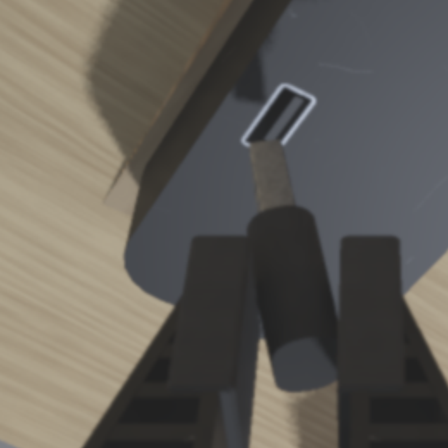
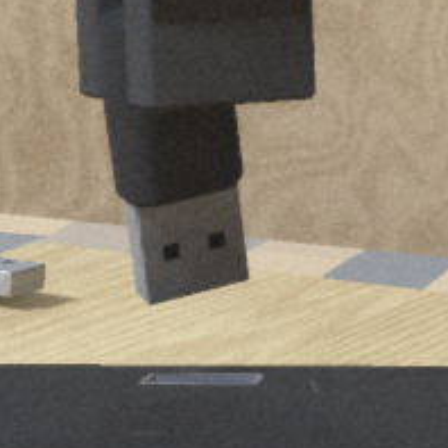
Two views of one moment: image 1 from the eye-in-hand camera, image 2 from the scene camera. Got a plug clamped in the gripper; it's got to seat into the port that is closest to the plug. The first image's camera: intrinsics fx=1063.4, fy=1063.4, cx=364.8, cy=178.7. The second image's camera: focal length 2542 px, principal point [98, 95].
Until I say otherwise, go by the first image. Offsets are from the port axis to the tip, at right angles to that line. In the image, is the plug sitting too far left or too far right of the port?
Left

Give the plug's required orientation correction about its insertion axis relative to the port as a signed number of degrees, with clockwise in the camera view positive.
32°

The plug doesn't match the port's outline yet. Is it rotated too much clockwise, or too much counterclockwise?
It's rotated too much counterclockwise.

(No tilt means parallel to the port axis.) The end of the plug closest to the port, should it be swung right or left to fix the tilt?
It should be swung right.

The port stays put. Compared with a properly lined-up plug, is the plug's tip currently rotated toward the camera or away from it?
The tip is rotated 7° toward the camera.
